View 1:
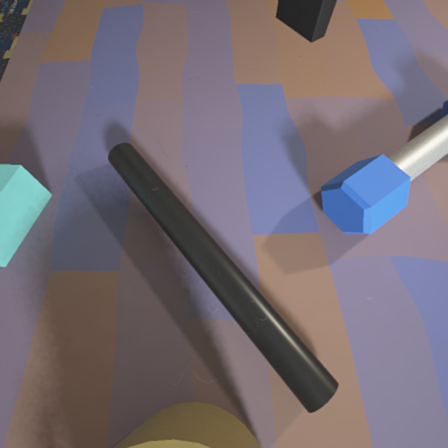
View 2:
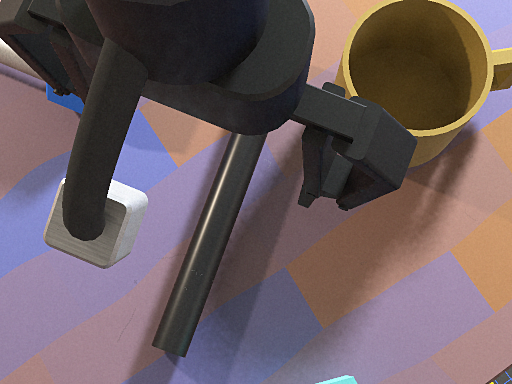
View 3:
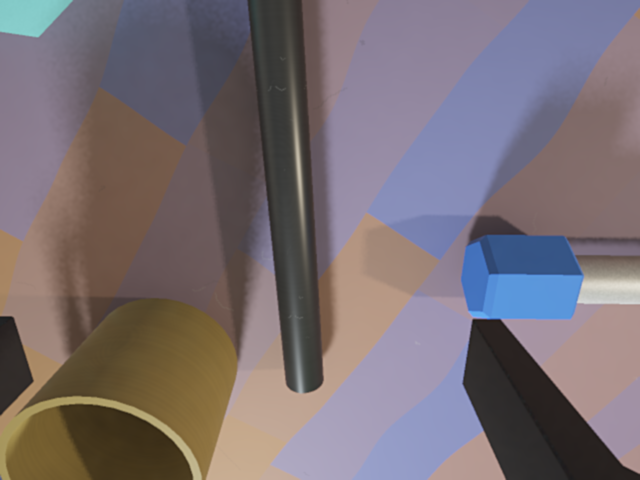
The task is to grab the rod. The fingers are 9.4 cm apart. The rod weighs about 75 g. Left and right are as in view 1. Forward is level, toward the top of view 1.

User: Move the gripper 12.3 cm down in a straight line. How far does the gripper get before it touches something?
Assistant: All the way
